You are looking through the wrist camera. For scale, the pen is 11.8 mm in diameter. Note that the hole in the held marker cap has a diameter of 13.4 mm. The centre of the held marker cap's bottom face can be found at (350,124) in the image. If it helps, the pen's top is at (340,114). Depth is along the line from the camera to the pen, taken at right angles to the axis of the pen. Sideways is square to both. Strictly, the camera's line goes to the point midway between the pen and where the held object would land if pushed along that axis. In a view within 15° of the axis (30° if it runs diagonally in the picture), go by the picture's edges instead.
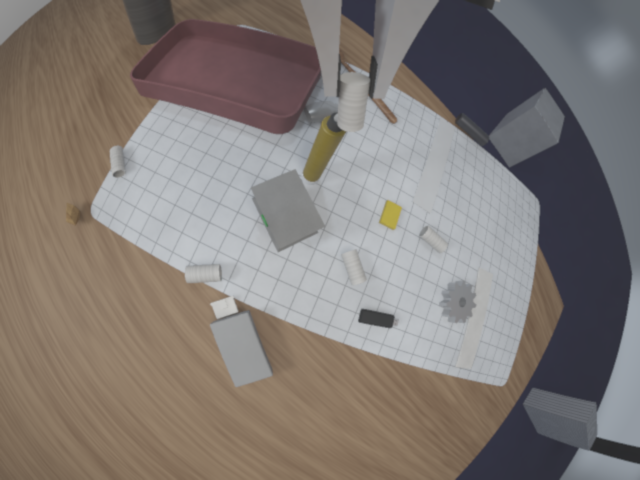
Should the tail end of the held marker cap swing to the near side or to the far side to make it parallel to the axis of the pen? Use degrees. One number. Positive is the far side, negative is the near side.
-11

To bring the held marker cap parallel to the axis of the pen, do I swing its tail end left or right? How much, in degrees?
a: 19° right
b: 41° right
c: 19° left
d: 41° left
a

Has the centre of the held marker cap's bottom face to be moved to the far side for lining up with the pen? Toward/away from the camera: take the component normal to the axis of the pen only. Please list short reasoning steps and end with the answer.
Bottom at (350,124), pen at (340,114)
Gap along the axis ≈ 9.9 mm
Pushed straight on, it lands at (345,132)
Its miss has a component of 14.2 px to the near side
Scale that way ≈ 1.2 px/mm
Offset = 14.2 / 1.2 = 11.8 mm
Final answer: Yes

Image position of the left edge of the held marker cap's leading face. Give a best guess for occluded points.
(338,121)

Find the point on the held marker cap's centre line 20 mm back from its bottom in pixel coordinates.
(353,95)

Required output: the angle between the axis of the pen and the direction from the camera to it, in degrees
41°

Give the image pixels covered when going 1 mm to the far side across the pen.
1.1

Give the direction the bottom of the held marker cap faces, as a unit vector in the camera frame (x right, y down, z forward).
[0.00, 0.45, 0.89]
